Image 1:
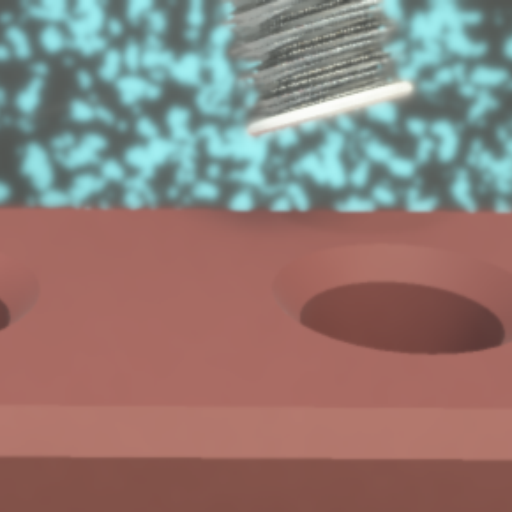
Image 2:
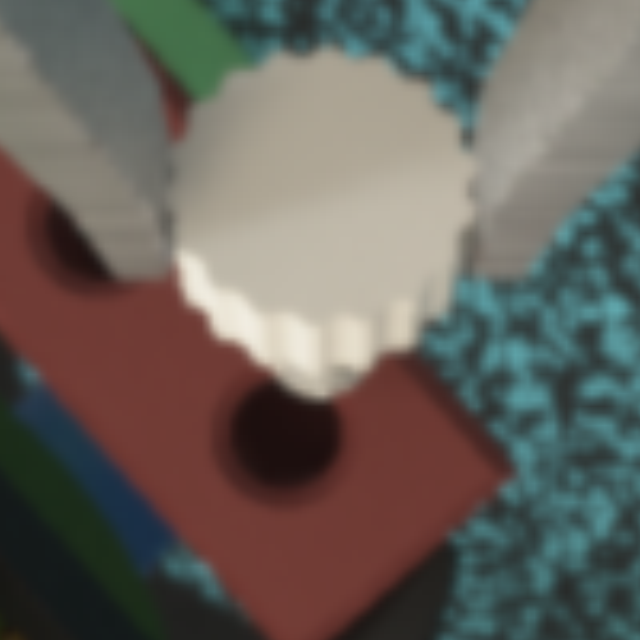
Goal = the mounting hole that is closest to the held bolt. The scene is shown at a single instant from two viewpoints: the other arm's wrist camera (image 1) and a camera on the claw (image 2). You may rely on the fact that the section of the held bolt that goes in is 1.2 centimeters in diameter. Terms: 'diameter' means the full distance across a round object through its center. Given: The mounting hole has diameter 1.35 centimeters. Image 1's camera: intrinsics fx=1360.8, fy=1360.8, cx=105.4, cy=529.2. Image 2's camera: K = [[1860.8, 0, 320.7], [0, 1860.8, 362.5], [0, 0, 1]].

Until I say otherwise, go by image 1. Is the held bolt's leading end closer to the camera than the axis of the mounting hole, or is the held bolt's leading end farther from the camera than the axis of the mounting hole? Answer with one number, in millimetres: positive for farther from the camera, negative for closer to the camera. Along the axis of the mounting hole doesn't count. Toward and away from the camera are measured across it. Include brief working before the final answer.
Tip at (329, 116), mounting hole at (405, 294)
Gap along the axis ≈ 8.5 mm
Pushed straight in, it lands at (318, 234)
Its miss has a component of 52.8 px farther from the camera
Scale that way ≈ 5.63 px/mm
Offset = 52.8 / 5.63 = 9.4 mm
=> 9.4
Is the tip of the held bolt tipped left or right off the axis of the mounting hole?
Right
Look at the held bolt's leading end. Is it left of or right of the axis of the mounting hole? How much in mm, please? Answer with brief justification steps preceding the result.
Tip at (329, 116), mounting hole at (405, 294)
Gap along the axis ≈ 8.5 mm
Pushed straight in, it lands at (318, 234)
Its miss has a component of 93.3 px left
Scale that way ≈ 14.7 px/mm
Offset = 93.3 / 14.7 = 6.3 mm
=> Left, 6.3 mm
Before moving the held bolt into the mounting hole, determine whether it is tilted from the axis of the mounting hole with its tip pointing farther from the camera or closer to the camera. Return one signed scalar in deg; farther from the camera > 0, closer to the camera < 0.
-16
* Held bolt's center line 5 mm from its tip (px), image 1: (314, 42)
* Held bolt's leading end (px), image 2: (321, 348)
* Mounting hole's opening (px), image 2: (284, 434)
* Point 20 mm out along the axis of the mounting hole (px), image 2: (266, 447)
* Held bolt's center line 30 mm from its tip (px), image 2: (321, 228)
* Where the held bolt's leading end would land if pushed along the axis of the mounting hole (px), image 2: (326, 346)
